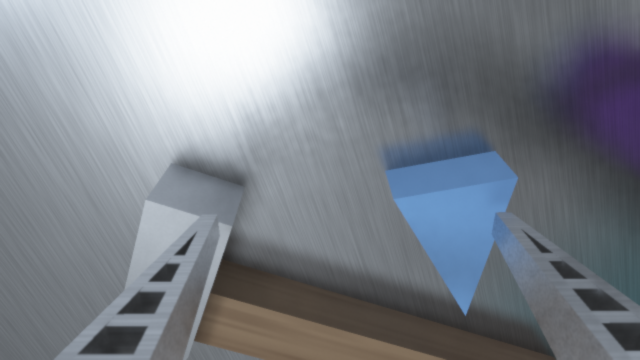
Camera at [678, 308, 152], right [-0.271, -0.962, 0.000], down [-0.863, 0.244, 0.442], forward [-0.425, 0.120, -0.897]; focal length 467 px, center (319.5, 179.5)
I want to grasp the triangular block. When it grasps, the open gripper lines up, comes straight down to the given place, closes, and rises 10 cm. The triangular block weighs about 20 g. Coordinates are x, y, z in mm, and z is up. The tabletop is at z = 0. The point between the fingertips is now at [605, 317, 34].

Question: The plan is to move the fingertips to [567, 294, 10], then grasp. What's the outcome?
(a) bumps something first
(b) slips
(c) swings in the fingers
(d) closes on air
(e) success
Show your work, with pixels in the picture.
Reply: Open fingertips: [327, 262] and [547, 260]
Their height above the table: 10 mm
Way in: clear.
The fingers overlap it by 11 mm from their tips.
Width at the pads: 14 mm
Once gripped, the pads press on it about 20° from head-on.
Weight: about 20 g
Center of mass: [450, 218], 19 mm horizontally from the middle of where it's gripped
The pads can hold that.
Answer: e

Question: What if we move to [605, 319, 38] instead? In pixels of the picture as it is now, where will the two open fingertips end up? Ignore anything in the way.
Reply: [209, 234] and [491, 232]

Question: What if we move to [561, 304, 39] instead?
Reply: [304, 334] and [556, 333]

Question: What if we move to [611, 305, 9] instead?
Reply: [261, 162] and [505, 161]

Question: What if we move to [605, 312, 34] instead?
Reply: [234, 221] and [510, 219]
